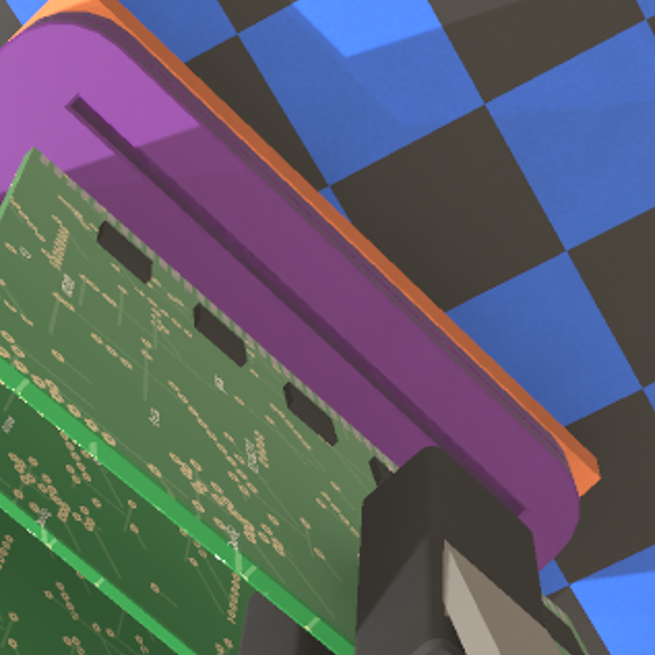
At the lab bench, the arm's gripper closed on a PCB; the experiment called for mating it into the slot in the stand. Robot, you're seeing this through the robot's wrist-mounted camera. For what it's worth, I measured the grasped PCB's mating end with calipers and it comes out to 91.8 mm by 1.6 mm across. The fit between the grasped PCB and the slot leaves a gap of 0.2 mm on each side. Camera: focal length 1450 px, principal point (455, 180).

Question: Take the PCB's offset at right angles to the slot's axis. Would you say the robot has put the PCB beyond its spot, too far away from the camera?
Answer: No
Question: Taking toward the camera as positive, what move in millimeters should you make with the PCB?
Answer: -2.5 mm
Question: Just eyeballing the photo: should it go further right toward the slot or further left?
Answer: It should go further left.
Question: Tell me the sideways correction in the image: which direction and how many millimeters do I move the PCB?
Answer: Left, 1.2 mm
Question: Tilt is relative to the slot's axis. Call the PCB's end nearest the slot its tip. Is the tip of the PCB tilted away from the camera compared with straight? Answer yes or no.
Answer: yes
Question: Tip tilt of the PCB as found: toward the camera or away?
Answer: As found, the tip is tilted 3° away from the camera.
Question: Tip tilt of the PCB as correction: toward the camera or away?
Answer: As correction, the tip should be tilted 3° toward the camera.
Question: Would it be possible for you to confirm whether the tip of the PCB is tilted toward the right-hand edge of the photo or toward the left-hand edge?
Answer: It is tilted toward the left-hand edge.
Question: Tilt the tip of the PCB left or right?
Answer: Right
